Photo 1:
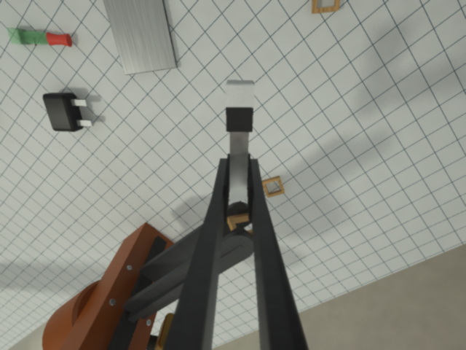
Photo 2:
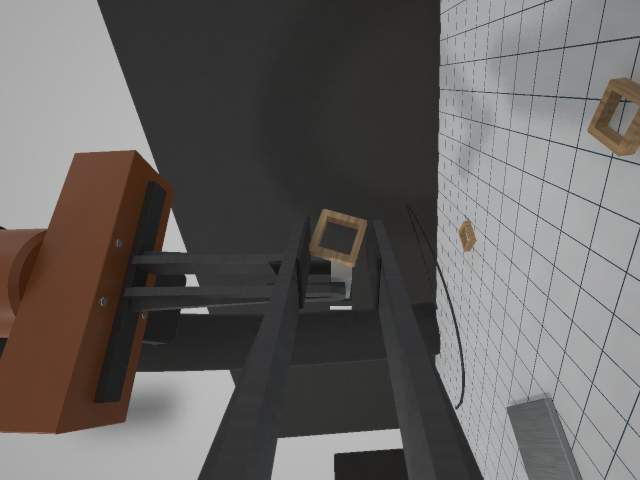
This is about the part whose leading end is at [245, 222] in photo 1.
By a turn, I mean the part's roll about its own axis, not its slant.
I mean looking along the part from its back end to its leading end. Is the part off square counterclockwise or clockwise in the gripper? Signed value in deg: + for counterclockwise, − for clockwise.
-18
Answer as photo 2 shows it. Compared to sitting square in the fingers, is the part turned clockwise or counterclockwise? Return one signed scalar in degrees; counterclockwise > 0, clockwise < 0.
-18
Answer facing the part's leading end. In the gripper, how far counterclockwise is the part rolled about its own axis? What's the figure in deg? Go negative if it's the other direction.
18
